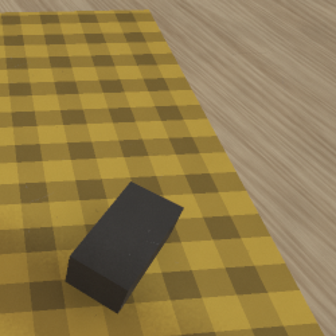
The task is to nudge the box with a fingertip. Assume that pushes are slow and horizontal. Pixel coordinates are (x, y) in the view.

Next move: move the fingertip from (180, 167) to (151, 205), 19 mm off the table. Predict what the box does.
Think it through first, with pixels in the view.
In the view, it goes mostly down.
The center of mass is at (124, 244). Projected to the push's height, it's at (126, 238).
The push's line passes through the center of mass.
Pushing down, through the center of mass, slides it with almost no turn.
Answer: It slides along with almost no turn.
